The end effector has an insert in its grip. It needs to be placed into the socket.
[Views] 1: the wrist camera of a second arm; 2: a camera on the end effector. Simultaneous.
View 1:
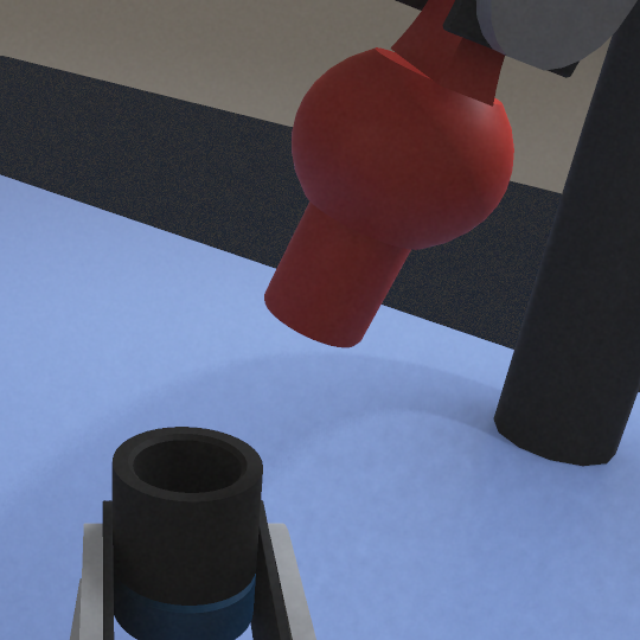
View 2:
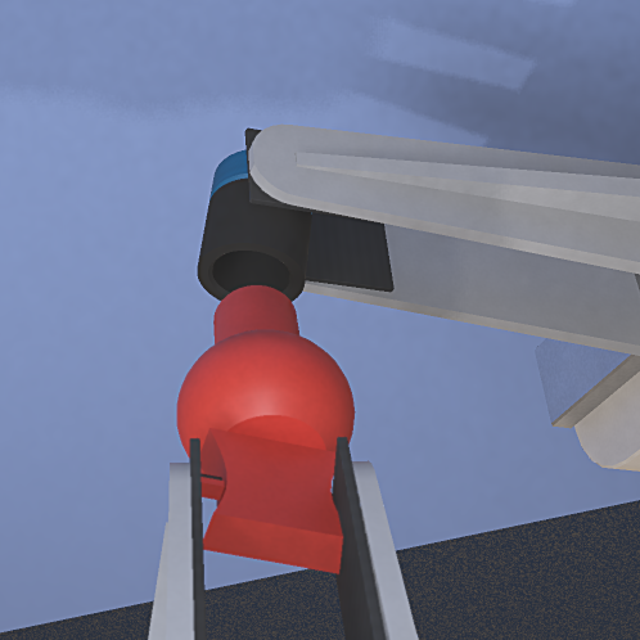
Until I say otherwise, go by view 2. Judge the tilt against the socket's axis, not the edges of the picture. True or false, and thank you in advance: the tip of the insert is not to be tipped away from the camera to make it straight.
True
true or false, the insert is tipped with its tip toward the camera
false
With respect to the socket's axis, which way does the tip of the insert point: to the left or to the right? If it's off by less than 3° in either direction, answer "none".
Left
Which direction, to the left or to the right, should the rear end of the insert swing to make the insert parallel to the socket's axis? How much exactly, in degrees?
8.0° left
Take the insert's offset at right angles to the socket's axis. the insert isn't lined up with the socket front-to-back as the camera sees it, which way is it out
forward, toward the camera
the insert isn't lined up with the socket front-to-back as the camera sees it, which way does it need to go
back, away from the camera
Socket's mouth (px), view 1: (187, 461)
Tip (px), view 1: (310, 320)
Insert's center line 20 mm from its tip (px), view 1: (386, 175)
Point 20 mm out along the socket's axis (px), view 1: (192, 319)
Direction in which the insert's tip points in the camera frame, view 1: [-0.35, 0.84, 0.42]
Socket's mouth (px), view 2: (250, 277)
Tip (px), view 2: (254, 317)
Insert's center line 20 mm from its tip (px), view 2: (263, 399)
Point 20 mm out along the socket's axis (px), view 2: (237, 370)
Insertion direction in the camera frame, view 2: [0.15, -0.78, 0.60]
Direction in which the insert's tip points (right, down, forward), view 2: [0.00, -0.55, 0.83]
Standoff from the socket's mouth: 19.2 mm
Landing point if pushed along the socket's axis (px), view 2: (267, 226)
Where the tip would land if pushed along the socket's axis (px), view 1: (299, 454)
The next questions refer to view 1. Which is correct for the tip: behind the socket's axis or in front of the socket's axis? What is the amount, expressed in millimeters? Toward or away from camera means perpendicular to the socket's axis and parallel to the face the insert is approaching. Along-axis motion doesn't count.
4.1 mm behind
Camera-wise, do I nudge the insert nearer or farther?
nearer
